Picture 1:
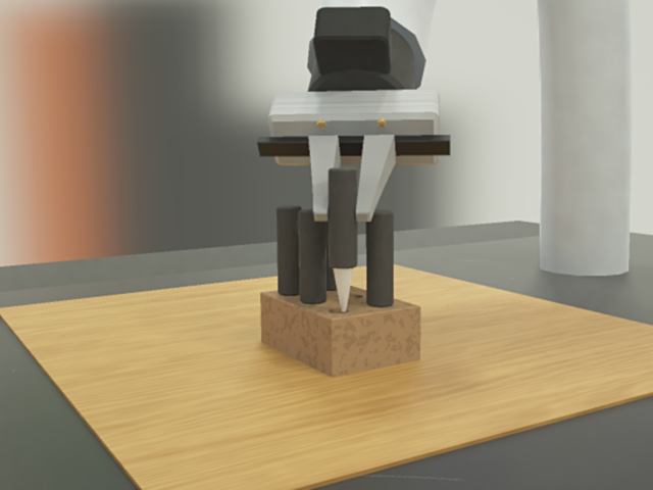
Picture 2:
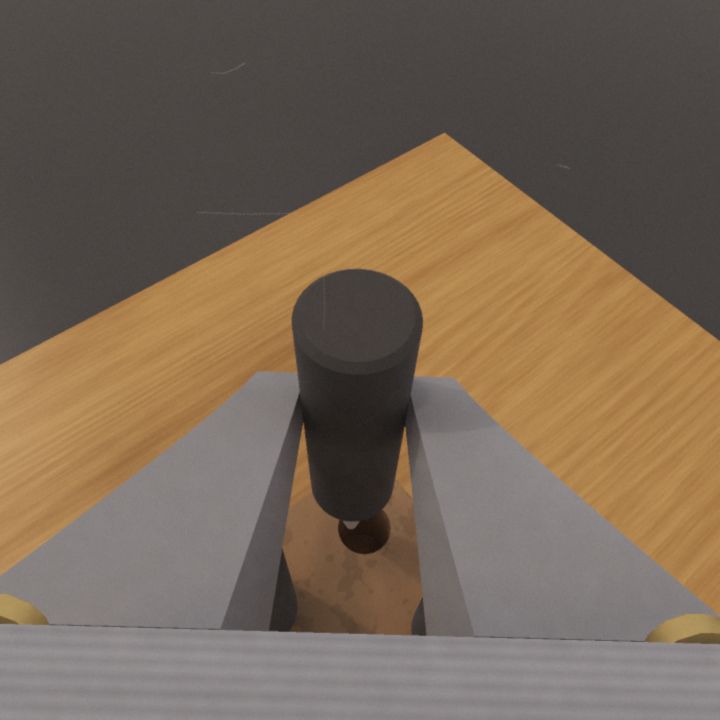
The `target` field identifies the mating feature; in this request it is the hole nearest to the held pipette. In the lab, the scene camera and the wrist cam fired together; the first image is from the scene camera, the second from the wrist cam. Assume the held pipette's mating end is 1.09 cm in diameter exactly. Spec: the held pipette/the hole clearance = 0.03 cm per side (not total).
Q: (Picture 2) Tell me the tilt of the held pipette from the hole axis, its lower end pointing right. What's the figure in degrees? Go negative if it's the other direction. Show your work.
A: Lower end at [351, 524]
50 mm back along its center line: [354, 417]
If it were straight, that would be at [354, 417]
The difference has a component of 0.0 px left
At about 6.73 px/mm, that's 0.0 / 6.73 = 0.0 mm
Its upper end leans asin(0.0 / 50) = 0° that way
Answer: 0
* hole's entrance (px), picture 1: [338, 311]
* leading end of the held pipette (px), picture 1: [343, 311]
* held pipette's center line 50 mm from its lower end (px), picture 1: [342, 217]
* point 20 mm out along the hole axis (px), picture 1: [338, 274]
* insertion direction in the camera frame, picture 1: [0.01, 0.99, 0.13]
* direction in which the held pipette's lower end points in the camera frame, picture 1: [0.01, 0.99, 0.13]
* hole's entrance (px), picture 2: [364, 527]
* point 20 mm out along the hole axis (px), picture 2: [367, 494]
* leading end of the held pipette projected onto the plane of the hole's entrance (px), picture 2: [351, 524]
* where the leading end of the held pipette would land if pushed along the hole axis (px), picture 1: [343, 311]
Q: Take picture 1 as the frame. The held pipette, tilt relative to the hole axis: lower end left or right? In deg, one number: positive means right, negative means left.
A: 0
